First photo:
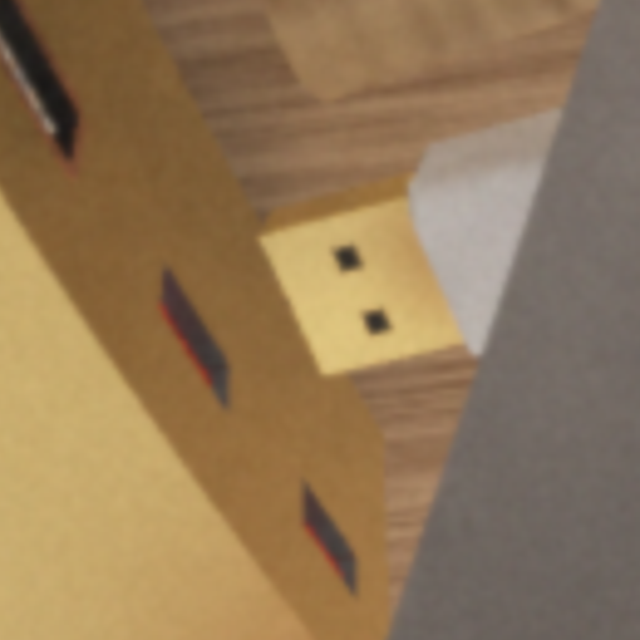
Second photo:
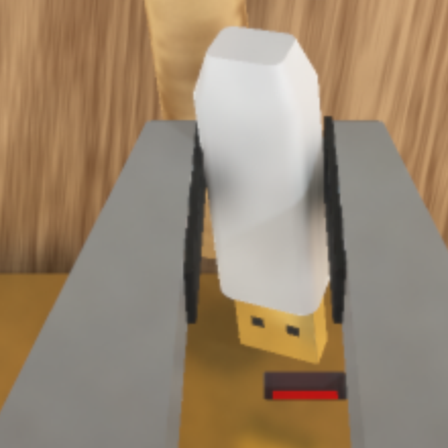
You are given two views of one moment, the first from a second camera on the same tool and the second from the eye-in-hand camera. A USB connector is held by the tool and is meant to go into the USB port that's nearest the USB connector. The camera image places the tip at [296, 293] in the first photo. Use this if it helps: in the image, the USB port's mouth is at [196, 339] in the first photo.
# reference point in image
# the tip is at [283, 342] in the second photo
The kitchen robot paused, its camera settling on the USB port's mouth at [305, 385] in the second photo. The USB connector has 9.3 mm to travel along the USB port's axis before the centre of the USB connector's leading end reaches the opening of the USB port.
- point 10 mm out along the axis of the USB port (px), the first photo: [322, 312]
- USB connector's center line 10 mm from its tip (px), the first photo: [424, 261]
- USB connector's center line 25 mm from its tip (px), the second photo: [269, 209]
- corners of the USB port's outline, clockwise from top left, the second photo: [263, 371], [345, 371], [348, 400], [263, 400]
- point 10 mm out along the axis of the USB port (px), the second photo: [306, 334]
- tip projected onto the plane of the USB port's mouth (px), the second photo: [283, 389]
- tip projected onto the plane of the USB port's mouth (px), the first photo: [177, 318]
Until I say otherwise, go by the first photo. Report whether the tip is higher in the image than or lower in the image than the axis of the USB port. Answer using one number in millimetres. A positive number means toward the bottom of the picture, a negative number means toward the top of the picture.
-1.8
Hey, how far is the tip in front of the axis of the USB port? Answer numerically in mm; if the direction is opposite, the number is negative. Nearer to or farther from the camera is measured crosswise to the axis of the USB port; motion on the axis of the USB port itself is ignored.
2.9
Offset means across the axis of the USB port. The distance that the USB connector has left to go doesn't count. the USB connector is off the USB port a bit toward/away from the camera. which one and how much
toward, 2.9 mm
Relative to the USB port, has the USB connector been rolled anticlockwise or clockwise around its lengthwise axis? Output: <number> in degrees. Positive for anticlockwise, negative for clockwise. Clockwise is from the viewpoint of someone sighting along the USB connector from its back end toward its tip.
-20.9
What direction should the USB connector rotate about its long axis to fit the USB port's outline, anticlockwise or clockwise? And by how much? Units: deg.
anticlockwise, 20.9 deg
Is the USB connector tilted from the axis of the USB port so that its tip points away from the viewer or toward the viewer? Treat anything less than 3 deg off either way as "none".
away
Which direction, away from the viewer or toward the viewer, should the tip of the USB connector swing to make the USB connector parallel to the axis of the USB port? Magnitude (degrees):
toward, 6.0 deg
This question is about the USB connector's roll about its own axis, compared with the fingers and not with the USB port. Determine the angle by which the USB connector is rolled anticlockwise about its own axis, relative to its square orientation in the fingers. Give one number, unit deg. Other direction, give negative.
-20.7
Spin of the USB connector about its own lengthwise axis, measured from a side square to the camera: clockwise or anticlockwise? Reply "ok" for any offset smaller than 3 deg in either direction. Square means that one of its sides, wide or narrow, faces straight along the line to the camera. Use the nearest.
anticlockwise
